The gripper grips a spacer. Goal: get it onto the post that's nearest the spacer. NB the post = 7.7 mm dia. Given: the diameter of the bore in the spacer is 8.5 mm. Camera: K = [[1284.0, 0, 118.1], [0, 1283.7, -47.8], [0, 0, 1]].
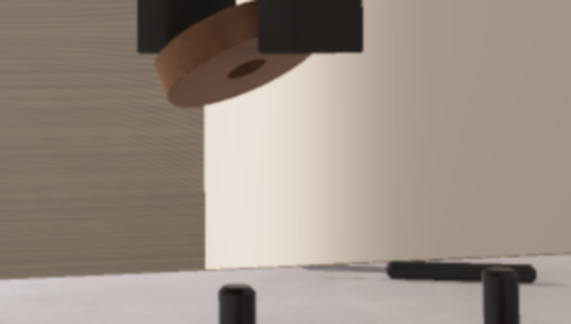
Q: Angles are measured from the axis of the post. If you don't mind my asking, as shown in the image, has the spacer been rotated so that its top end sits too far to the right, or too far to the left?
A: Its top end sits 23° too far to the left.
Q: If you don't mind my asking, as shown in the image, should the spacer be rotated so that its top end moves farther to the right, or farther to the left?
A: Its top end should move 23° farther to the right.
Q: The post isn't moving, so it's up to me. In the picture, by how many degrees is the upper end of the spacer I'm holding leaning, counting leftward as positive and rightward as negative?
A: 23°
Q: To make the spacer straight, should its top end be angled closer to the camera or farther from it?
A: It should be angled closer to the camera.
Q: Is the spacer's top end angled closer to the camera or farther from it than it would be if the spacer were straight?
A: It's angled farther from the camera.
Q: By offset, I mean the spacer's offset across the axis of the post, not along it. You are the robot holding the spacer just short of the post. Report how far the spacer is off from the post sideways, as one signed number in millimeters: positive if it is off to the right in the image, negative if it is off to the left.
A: +2.4 mm
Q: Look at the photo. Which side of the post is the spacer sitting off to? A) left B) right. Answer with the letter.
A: B
